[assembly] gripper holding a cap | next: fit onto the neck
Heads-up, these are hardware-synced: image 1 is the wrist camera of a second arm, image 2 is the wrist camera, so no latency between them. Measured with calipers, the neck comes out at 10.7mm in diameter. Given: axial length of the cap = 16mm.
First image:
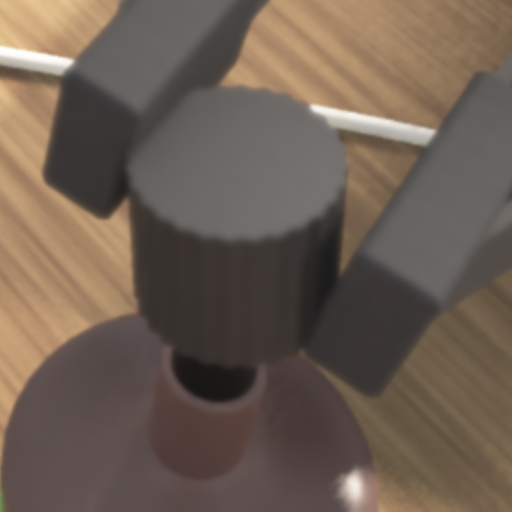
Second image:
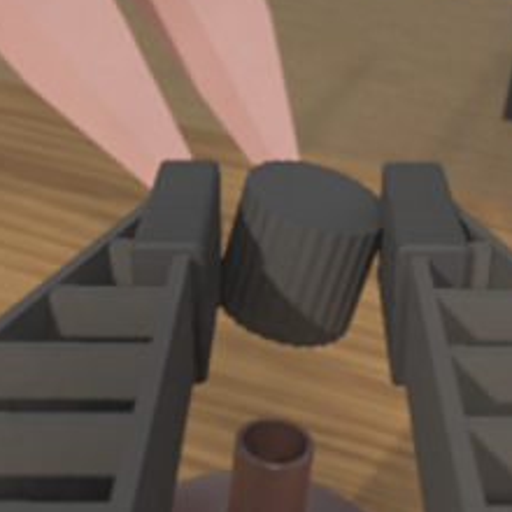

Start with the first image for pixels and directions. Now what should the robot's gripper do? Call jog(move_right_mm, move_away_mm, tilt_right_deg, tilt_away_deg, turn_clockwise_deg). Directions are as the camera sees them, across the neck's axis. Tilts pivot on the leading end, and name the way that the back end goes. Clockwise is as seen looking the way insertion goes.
jog(-0.1, 3.5, 8, -5, 0)
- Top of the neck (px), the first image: [214, 363]
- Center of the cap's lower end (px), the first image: [234, 286]
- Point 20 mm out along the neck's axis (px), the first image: [242, 249]
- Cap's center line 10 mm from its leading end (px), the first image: [235, 209]
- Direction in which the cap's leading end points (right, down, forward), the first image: [0.11, 0.75, 0.65]
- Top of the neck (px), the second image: [275, 441]
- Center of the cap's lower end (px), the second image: [282, 304]
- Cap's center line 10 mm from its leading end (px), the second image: [304, 238]
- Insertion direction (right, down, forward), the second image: [-0.12, 0.89, 0.43]
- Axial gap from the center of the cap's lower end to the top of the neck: 19 mm
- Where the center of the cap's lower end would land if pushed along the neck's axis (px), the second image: [267, 425]
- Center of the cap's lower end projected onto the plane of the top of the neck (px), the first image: [207, 393]
